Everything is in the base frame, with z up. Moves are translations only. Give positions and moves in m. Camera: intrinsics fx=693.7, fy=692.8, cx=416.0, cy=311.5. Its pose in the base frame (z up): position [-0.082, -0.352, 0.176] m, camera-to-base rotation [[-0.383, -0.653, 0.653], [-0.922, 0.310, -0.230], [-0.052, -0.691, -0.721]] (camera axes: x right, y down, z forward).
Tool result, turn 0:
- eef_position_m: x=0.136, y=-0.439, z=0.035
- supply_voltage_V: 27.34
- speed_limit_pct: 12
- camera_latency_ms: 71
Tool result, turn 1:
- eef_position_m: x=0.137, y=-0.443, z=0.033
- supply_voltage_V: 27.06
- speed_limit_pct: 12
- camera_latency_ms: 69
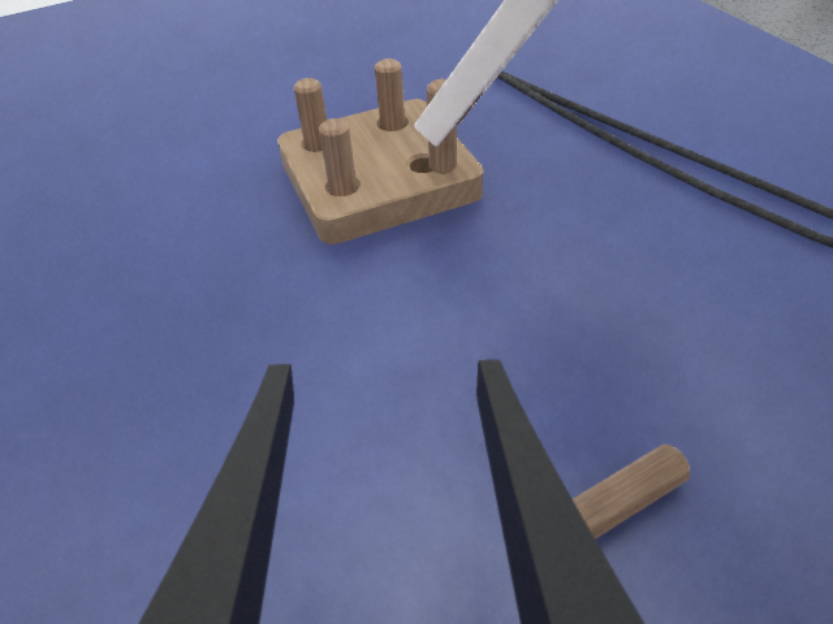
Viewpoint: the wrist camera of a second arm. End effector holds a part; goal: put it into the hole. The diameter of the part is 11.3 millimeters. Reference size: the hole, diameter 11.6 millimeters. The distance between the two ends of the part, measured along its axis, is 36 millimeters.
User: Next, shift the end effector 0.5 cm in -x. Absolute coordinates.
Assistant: x=0.132, y=-0.443, z=0.033
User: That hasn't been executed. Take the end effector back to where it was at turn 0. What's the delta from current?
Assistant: x=-0.001, y=0.004, z=0.002
